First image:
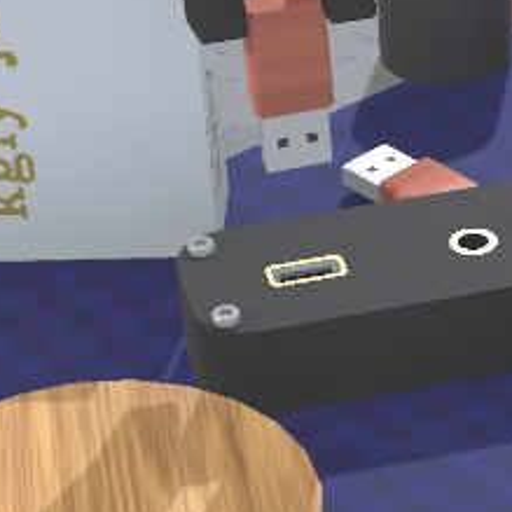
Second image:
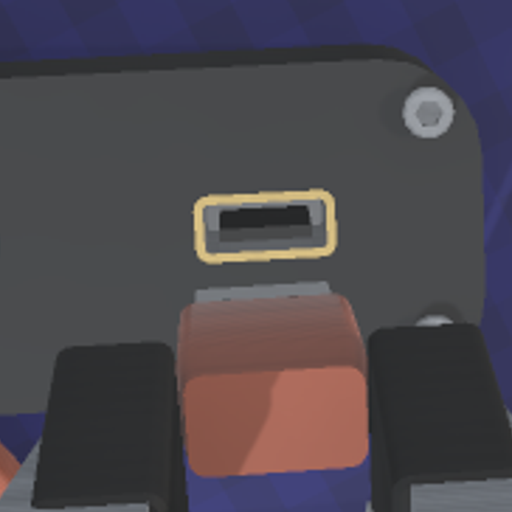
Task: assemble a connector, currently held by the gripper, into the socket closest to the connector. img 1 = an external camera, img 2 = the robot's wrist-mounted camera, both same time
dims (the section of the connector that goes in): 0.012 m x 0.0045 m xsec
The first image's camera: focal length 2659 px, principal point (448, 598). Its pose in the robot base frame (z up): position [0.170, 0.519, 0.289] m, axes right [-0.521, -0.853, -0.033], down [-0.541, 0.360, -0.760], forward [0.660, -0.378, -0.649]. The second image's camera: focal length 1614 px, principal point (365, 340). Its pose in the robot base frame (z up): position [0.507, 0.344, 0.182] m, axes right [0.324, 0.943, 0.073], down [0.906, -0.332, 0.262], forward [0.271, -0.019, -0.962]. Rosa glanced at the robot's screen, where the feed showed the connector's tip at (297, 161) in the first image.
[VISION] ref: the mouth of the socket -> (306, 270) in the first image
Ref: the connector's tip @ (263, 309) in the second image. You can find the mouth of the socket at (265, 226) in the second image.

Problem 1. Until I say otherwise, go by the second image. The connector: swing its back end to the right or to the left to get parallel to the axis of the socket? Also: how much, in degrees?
left, 1.0°
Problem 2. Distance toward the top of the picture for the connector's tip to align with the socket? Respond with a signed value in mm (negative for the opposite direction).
3
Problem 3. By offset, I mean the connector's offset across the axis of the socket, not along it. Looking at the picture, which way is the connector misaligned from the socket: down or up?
Down
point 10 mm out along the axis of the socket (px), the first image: (302, 224)
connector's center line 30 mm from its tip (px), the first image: (282, 10)
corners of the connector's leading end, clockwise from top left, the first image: (262, 161), (327, 149), (333, 162), (267, 174)
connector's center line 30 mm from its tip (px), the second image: (275, 411)
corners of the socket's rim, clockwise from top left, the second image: (202, 205), (325, 198), (327, 247), (205, 254)
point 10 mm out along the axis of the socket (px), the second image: (266, 246)
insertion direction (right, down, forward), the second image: [-0.07, -0.26, 0.96]
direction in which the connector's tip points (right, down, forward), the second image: [-0.09, -0.27, 0.96]
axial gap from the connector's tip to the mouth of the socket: 21 mm
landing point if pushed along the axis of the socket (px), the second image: (260, 259)
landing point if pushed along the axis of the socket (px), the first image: (305, 260)
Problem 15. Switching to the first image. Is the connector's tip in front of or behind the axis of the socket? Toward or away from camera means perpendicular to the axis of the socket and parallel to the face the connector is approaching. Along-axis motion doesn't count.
behind
